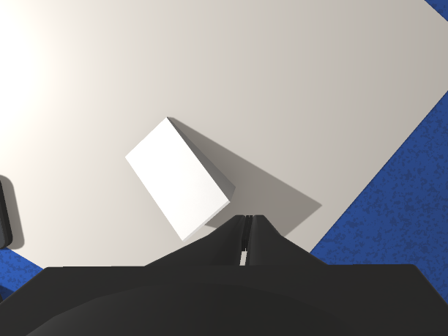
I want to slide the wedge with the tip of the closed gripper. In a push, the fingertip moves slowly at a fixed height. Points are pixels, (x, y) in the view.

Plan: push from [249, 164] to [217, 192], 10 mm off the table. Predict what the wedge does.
It slides, and turns clockwise by about 20° (seen from above).
